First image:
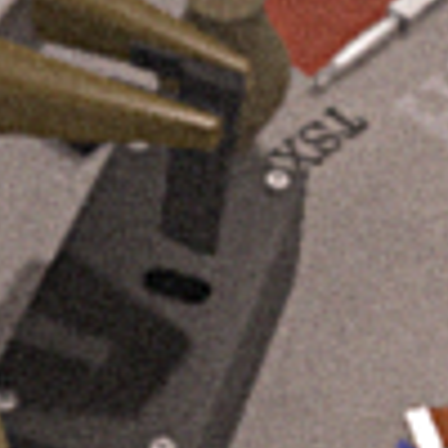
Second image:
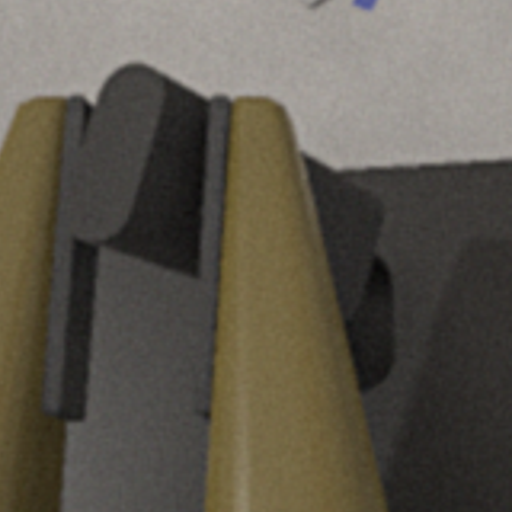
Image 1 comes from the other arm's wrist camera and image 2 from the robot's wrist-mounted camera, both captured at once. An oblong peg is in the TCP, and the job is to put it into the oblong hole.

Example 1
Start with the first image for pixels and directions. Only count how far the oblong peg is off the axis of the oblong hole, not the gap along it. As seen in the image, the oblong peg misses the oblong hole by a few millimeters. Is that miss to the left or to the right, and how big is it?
To the right, 2.3 mm
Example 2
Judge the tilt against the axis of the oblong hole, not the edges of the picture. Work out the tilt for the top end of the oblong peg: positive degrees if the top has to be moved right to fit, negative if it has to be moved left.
-7°
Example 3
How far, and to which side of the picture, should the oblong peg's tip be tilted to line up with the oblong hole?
7° to the right
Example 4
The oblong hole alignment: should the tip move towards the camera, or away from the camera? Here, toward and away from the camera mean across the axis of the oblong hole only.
away
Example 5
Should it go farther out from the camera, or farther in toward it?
Farther out from the camera, 2.0 mm.
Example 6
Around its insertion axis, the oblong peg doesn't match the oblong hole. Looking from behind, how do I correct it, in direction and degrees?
Counter-clockwise by 19°
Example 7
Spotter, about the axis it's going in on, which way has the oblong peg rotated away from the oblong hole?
Clockwise
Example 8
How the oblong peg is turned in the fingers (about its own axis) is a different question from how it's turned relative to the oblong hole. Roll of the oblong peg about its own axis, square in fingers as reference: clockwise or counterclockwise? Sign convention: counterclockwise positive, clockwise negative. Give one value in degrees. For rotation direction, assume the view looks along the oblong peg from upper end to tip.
-15
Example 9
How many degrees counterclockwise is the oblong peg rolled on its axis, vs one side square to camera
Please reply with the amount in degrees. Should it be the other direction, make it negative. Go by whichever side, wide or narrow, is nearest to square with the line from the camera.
-33
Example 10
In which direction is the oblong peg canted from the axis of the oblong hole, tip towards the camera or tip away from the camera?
towards
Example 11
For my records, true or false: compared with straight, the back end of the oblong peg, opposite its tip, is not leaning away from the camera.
False
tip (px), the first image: (188, 239)
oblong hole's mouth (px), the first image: (176, 285)
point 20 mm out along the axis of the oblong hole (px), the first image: (176, 222)
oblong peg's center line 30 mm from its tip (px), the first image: (209, 103)
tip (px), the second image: (346, 255)
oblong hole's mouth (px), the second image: (357, 319)
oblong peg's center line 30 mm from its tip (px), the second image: (161, 172)
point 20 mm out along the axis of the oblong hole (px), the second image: (330, 279)
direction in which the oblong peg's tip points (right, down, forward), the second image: [0.33, 0.23, 0.92]
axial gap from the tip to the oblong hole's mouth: 17.4 mm
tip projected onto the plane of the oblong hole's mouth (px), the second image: (368, 292)
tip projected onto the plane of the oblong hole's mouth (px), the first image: (187, 293)
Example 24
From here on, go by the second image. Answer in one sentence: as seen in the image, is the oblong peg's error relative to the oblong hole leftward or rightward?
Its error is rightward.
